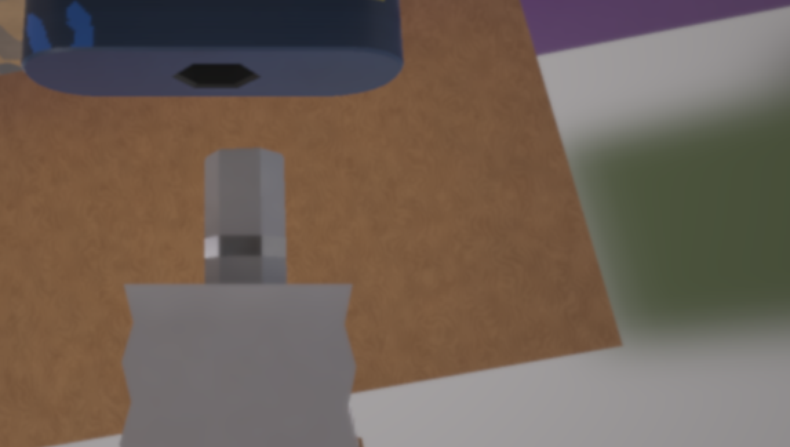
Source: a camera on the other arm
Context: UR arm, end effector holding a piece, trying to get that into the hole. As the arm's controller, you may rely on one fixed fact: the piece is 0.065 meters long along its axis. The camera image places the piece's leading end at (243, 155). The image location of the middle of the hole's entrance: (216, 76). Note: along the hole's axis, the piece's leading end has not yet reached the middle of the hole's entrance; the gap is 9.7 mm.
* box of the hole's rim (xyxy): [178, 65, 254, 87]
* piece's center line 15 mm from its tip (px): (245, 317)
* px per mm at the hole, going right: 9.3
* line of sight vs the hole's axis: 72°
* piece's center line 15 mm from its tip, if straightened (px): (245, 317)
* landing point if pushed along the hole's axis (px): (242, 59)

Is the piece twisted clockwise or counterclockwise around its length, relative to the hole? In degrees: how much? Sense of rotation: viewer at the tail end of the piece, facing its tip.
10° counterclockwise

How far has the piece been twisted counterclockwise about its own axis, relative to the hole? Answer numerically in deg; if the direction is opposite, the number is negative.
+10

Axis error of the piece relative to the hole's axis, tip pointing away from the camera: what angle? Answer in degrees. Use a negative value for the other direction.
0

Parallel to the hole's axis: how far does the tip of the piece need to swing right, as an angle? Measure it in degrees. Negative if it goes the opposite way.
0

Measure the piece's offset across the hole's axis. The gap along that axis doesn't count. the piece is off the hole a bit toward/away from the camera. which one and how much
toward, 5 mm

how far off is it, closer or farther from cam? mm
closer, 5 mm
